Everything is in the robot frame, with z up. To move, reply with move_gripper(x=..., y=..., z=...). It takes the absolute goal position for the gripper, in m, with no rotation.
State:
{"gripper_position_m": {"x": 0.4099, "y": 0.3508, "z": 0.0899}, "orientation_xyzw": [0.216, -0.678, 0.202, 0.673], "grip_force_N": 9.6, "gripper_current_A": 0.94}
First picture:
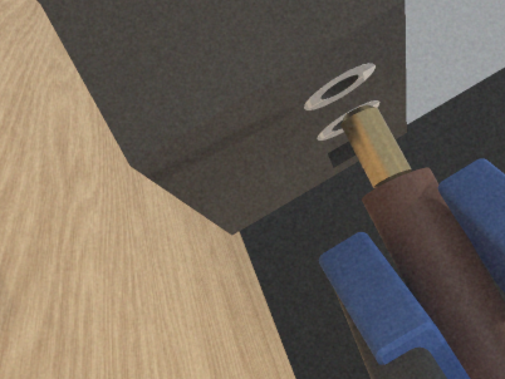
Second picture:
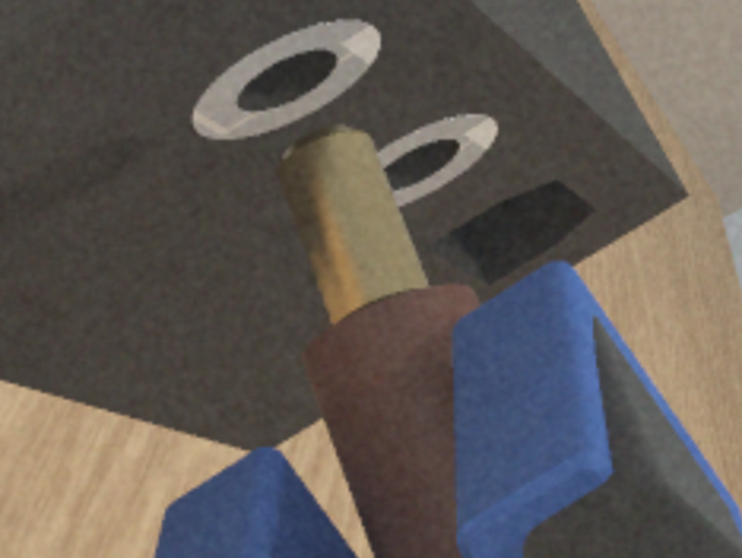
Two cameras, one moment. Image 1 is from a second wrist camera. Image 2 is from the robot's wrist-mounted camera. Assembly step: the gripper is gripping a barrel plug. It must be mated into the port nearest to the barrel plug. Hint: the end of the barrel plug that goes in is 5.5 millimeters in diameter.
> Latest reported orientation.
[0.216, -0.678, 0.202, 0.673]

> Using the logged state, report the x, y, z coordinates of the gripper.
{"x": 0.4099, "y": 0.3508, "z": 0.0899}
